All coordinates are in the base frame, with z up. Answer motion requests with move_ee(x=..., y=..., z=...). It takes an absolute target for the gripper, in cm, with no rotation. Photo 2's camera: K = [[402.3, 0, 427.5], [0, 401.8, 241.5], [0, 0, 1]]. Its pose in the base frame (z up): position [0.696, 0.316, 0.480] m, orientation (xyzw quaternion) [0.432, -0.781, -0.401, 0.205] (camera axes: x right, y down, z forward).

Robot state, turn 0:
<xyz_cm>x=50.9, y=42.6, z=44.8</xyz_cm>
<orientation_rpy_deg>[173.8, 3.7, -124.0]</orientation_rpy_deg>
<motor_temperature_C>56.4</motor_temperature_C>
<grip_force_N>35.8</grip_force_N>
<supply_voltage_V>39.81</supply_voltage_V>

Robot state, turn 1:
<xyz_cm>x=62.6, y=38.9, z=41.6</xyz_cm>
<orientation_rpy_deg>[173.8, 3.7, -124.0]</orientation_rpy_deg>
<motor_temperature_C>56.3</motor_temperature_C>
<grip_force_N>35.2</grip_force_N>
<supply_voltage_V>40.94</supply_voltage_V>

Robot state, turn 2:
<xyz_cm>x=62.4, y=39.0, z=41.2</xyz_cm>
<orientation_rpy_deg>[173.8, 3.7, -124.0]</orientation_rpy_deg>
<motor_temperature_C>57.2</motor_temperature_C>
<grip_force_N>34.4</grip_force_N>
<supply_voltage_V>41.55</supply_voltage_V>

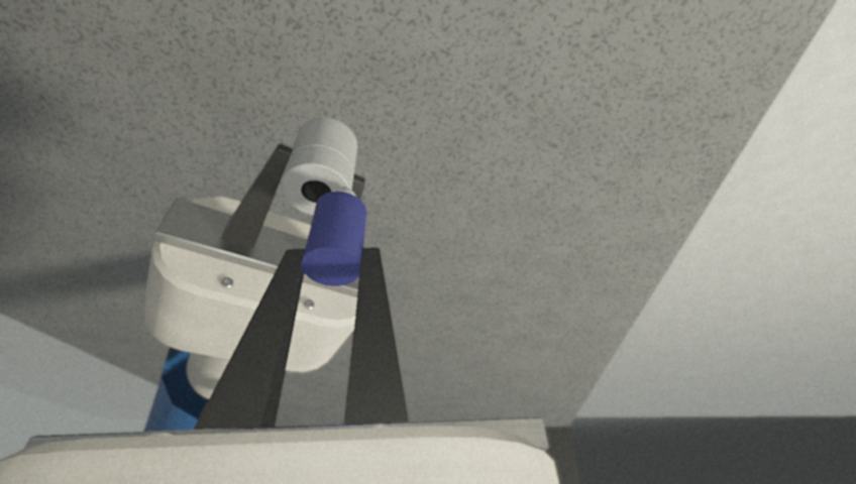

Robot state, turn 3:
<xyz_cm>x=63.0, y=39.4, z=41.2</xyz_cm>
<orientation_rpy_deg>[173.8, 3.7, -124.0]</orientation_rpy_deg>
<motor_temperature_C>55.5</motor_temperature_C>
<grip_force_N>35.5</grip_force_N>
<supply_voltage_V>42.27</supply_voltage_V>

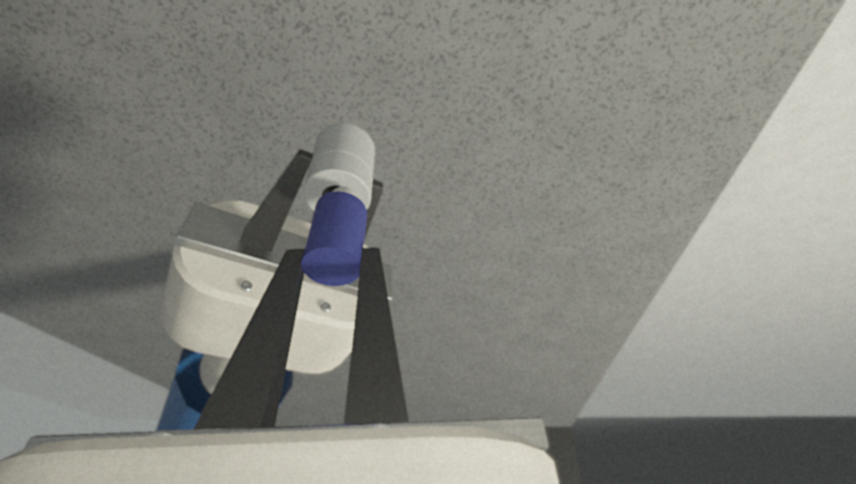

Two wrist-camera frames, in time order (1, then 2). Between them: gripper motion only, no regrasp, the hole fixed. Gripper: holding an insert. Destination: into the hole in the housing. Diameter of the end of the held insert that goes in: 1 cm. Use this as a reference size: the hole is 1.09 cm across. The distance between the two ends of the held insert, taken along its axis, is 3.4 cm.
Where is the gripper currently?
x=63.0, y=39.4, z=41.2
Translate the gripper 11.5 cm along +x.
move_ee(x=74.5, y=39.4, z=41.2)
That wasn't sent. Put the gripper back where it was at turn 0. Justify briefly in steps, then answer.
Now at x=63.0, y=39.4, z=41.2
Move by x=-12.1, y=3.2, z=3.6
x: 63.0 - 12.1 = 50.9
y: 39.4 + 3.2 = 42.6
z: 41.2 + 3.6 = 44.8
So: move_ee(x=50.9, y=42.6, z=44.8)
